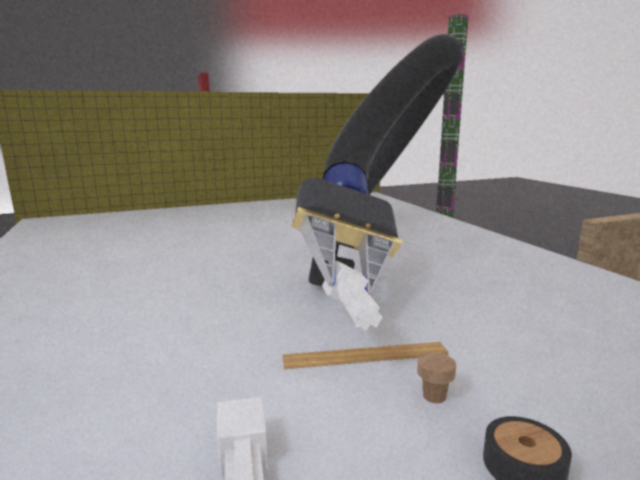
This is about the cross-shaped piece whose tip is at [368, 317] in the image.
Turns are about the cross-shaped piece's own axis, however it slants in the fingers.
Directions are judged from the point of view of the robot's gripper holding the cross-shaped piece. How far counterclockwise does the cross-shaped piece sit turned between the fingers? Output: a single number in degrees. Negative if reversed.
10.2
